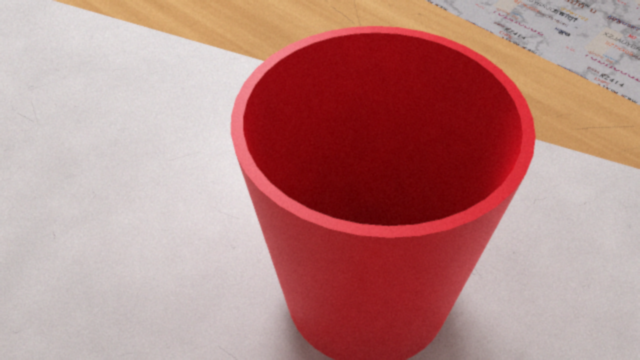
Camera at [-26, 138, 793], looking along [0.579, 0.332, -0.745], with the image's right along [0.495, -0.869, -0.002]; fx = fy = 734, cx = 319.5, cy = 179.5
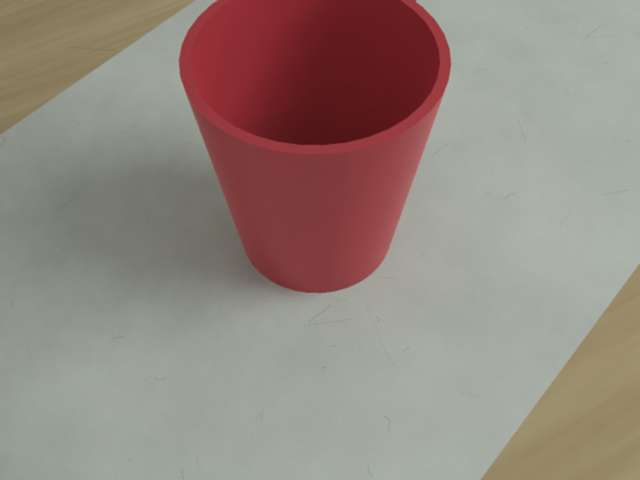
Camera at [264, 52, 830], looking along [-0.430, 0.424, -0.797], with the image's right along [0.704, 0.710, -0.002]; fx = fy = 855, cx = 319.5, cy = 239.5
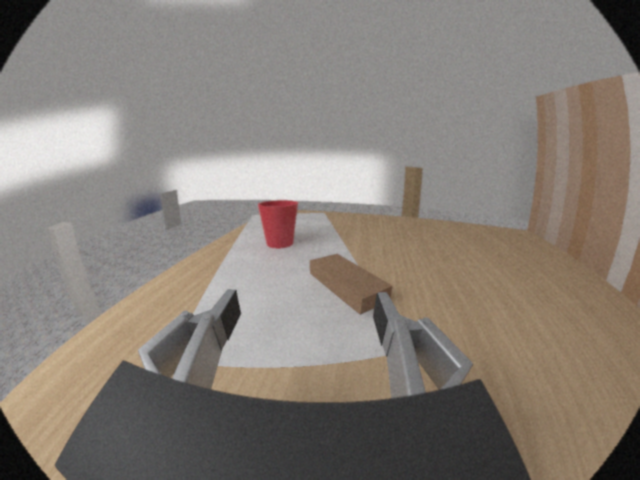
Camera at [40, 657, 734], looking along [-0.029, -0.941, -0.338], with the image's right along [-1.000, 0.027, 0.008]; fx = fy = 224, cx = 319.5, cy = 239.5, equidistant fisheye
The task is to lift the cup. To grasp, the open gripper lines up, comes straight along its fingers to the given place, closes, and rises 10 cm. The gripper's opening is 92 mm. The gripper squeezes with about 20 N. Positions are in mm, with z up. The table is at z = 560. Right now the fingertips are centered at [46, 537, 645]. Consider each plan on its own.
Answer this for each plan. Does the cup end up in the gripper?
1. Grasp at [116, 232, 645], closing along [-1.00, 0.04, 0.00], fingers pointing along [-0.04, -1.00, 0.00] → No.
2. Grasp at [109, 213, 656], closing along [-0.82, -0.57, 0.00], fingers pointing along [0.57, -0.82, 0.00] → Yes.
